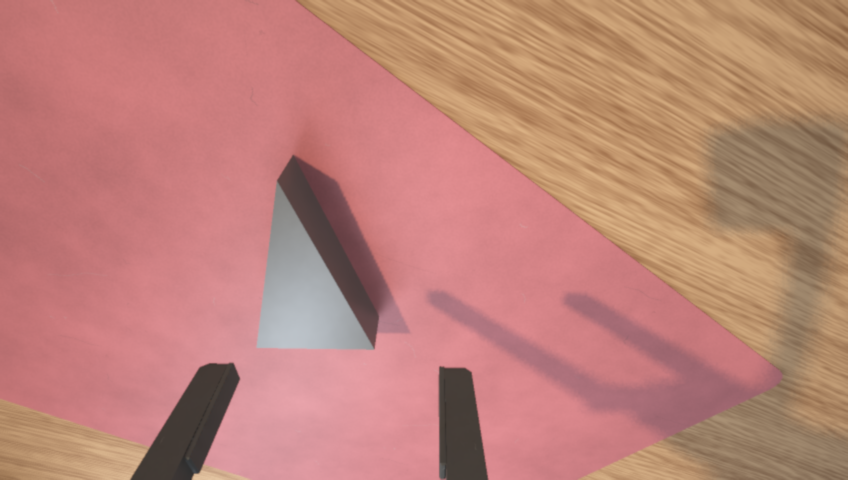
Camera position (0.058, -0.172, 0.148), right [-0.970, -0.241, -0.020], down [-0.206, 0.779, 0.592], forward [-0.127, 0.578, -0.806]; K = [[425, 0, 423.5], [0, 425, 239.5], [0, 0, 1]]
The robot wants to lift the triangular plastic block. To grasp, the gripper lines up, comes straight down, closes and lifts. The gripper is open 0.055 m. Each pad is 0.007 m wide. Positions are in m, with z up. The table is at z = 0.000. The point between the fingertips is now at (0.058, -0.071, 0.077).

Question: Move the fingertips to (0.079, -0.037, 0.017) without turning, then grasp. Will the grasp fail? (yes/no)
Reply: no

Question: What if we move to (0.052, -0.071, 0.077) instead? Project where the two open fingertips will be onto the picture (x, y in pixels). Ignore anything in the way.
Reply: (260, 374) and (460, 377)

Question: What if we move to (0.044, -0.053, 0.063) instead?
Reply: (298, 373) and (465, 376)
